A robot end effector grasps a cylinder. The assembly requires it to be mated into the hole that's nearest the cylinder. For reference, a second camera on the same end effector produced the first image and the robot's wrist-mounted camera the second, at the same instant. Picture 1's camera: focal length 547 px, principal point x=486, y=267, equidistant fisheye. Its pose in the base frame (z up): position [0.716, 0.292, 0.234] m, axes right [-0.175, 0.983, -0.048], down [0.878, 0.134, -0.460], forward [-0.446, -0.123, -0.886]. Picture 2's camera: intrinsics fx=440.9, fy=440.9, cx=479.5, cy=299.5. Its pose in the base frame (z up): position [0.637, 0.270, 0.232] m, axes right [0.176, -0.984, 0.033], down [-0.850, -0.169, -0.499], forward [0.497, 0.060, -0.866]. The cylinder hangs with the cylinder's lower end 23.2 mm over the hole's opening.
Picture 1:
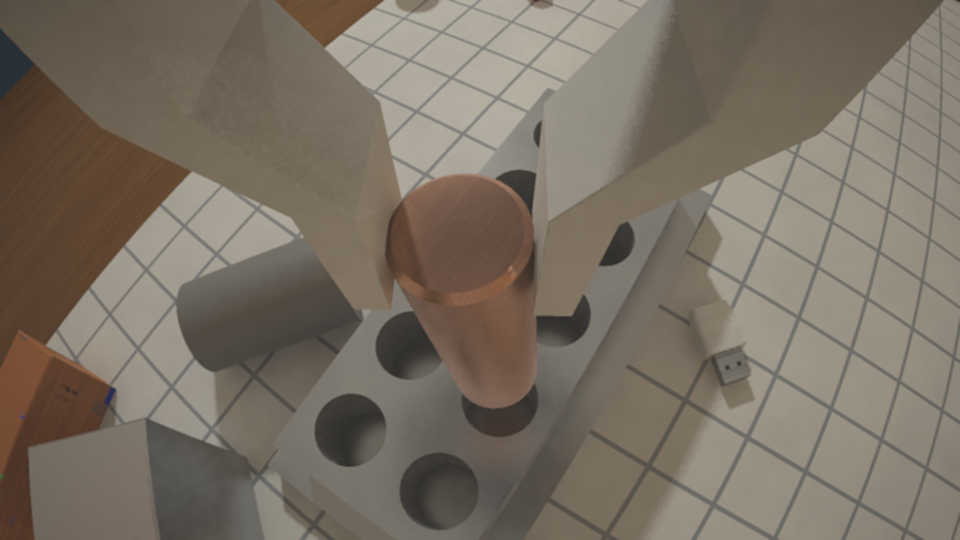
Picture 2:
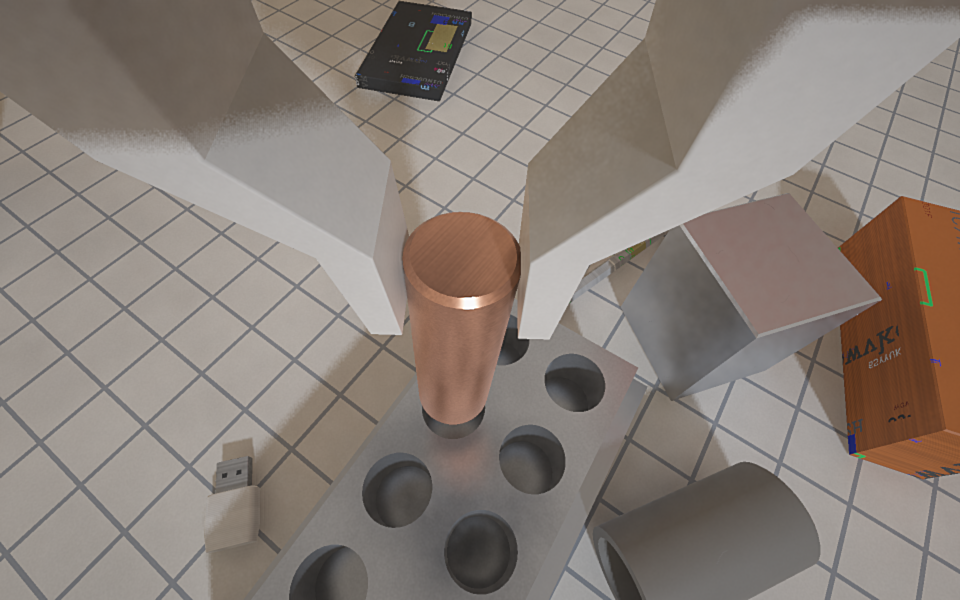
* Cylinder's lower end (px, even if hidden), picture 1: x=495, y=368
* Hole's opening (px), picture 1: x=499, y=399
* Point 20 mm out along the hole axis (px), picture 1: x=497, y=380
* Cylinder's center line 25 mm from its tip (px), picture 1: x=486, y=336
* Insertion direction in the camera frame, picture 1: [0.05, 0.46, 0.89]
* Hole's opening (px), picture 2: x=453, y=406
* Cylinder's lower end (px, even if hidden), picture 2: x=453, y=391
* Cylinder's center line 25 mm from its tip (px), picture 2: x=456, y=357
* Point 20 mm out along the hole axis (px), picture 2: x=452, y=387
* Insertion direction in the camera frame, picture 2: [-0.03, 0.50, 0.87]
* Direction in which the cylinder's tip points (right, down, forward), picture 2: [-0.08, 0.52, 0.85]
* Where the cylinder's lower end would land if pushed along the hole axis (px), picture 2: x=454, y=412
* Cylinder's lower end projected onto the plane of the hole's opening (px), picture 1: x=498, y=392
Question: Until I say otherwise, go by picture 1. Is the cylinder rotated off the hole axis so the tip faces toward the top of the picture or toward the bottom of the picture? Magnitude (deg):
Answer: 1.4 degrees up
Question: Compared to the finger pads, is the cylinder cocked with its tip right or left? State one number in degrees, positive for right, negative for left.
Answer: +4.7
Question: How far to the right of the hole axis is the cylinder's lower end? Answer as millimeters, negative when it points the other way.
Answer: -0.5
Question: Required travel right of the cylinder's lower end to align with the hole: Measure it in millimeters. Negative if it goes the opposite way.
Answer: +0.5
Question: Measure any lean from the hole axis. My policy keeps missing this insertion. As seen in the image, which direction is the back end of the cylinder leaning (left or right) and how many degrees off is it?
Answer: Left, 2.5 degrees
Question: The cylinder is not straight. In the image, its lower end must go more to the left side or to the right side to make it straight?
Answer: left
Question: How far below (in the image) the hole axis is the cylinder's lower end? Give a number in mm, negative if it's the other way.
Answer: -2.2
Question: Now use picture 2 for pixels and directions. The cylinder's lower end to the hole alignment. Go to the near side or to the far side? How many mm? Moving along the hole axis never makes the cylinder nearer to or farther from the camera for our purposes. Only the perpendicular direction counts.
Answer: 2.2 mm to the far side
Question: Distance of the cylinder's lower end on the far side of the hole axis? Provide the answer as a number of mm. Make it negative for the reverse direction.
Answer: -2.2
